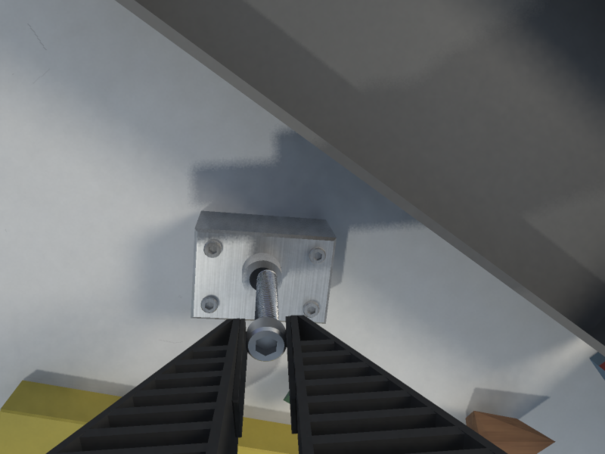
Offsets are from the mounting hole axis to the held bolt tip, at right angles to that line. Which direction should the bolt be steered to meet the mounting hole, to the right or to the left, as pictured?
It should be steered to the left.

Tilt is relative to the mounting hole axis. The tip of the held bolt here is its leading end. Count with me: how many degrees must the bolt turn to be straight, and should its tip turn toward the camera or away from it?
5 degrees, away from the camera.

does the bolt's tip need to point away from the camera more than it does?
yes

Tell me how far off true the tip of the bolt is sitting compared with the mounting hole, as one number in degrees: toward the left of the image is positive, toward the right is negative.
-3°

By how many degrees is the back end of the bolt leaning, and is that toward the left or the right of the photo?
3°, toward the left.

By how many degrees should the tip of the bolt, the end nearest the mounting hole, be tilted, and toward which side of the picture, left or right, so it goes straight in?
3° to the left
